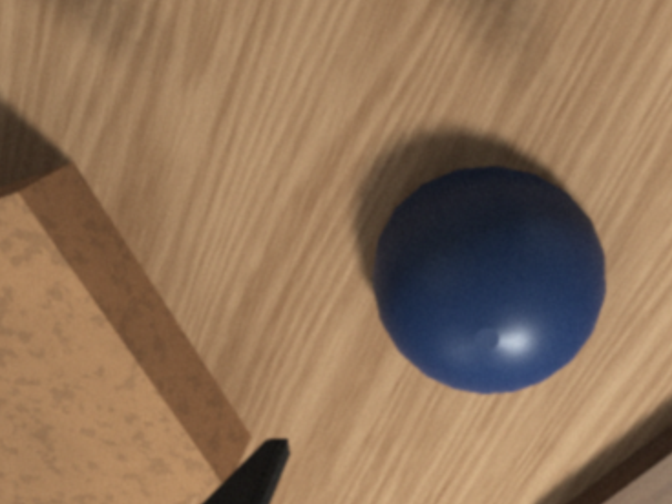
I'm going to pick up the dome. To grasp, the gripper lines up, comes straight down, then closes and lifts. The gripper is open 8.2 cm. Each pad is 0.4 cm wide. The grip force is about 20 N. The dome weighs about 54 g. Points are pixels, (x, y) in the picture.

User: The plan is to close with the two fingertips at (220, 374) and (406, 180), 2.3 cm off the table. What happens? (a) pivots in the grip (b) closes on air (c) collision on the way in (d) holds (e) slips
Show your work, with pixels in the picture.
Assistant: Way in: clear.
Between the pads: nothing. They close 1.3 cm to the side of it.
Answer: b
